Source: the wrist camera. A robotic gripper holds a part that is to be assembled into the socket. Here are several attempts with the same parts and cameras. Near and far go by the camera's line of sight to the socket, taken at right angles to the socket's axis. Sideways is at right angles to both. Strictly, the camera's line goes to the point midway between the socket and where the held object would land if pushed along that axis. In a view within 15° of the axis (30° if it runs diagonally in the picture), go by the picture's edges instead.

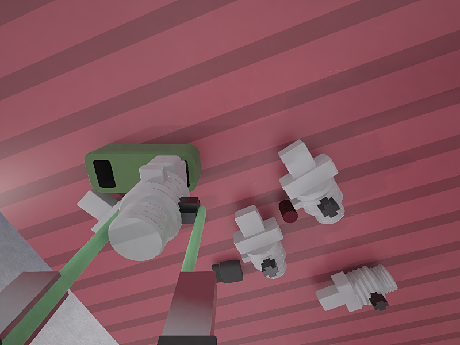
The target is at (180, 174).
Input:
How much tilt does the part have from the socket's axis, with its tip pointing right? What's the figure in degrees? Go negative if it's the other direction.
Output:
+0.7

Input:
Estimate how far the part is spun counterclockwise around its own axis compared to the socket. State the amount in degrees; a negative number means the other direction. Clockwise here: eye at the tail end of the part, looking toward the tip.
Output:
0.0

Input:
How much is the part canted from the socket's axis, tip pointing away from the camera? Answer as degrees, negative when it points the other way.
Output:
-0.8

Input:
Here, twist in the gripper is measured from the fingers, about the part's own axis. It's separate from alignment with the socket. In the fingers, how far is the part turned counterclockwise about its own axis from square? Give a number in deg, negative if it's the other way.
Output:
0.0

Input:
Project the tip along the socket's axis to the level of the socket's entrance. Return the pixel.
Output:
(180, 172)

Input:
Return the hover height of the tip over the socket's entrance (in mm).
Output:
1.7 mm

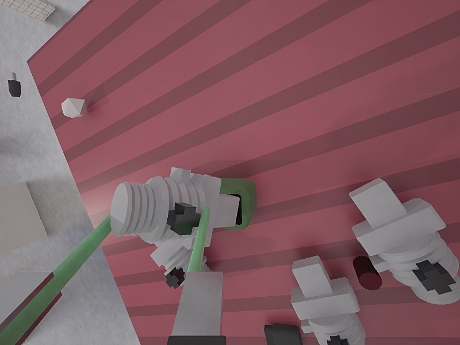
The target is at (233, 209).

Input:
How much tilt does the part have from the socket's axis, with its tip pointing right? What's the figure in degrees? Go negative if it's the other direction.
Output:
+26.3

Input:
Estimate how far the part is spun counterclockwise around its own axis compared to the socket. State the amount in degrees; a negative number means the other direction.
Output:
-4.0

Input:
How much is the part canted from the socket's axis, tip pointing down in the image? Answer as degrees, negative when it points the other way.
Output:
+15.7

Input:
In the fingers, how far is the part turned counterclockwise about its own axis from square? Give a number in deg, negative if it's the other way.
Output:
-14.1

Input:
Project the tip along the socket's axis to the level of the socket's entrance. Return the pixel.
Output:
(234, 207)

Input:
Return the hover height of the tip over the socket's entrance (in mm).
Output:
6.7 mm

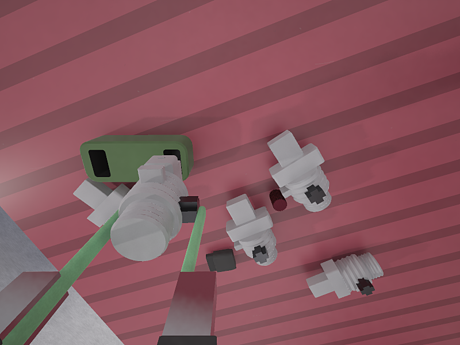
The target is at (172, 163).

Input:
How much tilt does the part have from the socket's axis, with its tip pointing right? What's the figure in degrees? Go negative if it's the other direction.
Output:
-2.2

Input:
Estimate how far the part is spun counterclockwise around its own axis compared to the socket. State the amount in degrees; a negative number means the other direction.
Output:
0.0

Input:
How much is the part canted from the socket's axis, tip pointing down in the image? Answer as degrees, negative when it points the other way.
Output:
-0.5

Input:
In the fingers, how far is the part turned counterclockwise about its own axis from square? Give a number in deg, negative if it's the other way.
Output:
0.0

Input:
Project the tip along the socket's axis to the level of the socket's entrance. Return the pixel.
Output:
(178, 167)

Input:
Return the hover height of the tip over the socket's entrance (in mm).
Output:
12.9 mm

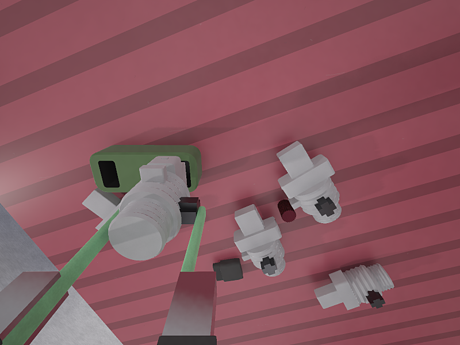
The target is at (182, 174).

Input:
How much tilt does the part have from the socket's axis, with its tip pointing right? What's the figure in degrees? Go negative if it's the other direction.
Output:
+0.4

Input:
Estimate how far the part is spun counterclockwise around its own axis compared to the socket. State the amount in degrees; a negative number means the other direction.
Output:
0.0

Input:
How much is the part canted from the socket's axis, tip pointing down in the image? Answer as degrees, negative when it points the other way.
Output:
+0.6

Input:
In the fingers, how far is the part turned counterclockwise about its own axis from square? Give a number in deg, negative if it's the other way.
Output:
0.0

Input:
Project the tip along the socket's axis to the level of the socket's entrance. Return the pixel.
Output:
(181, 171)

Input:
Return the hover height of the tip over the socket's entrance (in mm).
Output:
8.0 mm

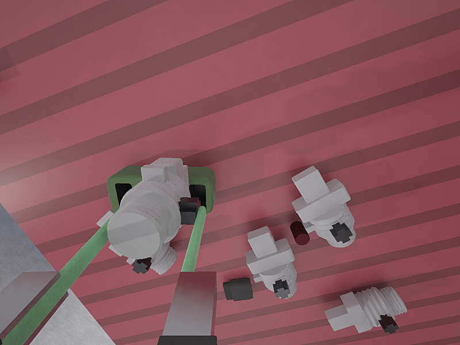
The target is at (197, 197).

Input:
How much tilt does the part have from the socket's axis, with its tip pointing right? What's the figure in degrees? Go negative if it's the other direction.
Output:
+2.5

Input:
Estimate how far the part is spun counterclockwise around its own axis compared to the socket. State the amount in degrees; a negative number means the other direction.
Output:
+0.8

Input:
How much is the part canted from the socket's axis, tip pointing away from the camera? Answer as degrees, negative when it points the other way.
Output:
+1.6

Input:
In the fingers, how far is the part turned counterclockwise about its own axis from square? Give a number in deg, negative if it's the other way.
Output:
-0.1

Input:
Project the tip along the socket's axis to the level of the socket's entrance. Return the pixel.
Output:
(182, 177)

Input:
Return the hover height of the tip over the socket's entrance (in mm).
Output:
0.8 mm

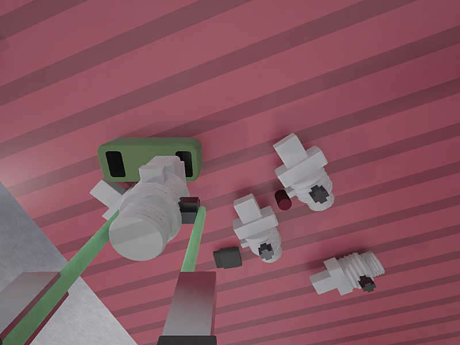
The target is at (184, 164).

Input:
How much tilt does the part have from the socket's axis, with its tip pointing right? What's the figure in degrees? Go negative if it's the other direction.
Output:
0.0

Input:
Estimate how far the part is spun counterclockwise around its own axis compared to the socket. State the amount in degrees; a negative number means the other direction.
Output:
0.0

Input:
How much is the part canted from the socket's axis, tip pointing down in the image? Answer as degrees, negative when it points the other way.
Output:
0.0

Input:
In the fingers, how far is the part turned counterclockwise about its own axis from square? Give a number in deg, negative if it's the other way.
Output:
0.0

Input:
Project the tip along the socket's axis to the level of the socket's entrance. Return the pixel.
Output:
(184, 164)

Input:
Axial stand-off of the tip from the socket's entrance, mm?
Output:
Can't tell exactly at this size: about 18 to 41 mm. A closer look would settle it.

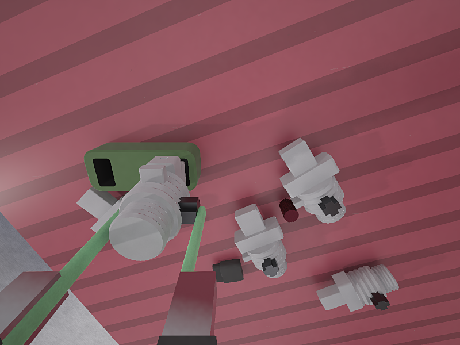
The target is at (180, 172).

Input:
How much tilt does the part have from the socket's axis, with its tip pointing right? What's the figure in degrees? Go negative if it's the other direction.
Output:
0.0

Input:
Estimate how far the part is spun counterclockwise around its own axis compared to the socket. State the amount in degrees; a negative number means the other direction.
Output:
0.0

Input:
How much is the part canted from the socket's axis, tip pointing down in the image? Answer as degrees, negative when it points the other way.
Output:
+0.1

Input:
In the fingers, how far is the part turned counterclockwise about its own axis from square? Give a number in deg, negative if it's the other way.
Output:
0.0

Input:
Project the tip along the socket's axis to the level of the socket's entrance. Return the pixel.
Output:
(179, 173)

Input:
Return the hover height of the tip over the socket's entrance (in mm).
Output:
1.1 mm

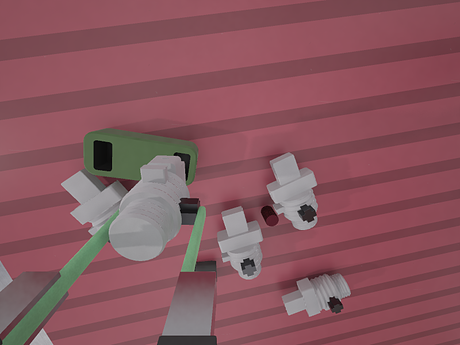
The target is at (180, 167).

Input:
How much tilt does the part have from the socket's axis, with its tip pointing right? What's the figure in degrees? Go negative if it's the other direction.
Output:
+4.5

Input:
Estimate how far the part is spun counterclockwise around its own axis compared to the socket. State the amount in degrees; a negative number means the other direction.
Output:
+8.9

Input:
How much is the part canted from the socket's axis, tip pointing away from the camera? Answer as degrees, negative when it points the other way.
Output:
-6.6

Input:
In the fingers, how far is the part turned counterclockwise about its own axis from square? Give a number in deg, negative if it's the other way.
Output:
-2.0

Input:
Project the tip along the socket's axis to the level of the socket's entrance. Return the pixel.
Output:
(180, 169)

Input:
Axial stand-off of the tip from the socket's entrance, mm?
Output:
Can't tell exactly at this size: about 8 to 30 mm. A closer look would settle it.
